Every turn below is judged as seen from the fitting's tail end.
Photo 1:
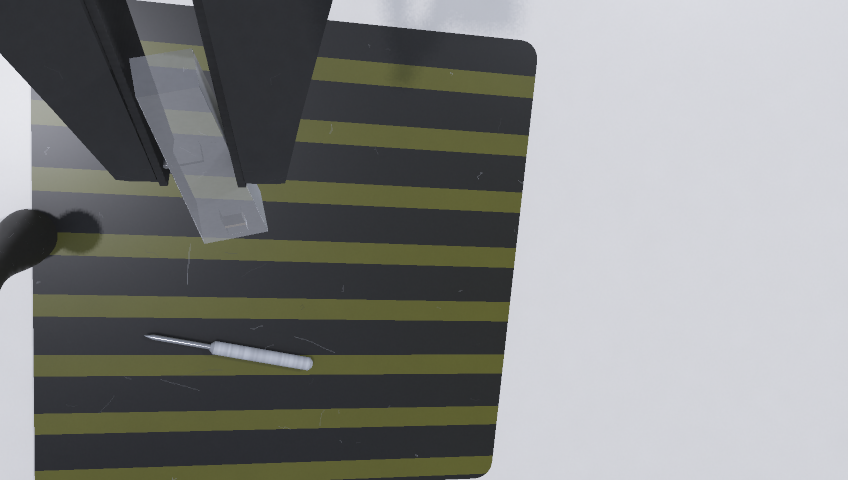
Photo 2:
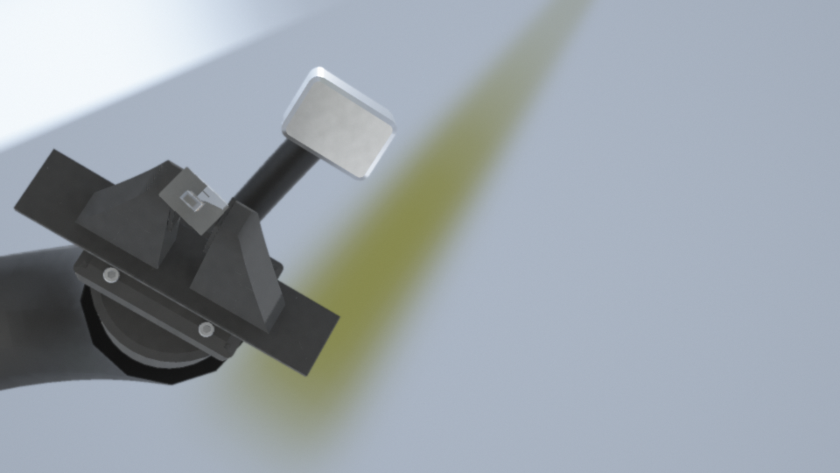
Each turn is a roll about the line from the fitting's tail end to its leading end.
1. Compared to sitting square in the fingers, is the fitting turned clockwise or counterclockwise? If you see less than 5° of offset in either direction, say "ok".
counterclockwise
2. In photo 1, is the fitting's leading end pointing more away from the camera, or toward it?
away
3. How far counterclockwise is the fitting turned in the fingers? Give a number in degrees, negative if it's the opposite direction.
13
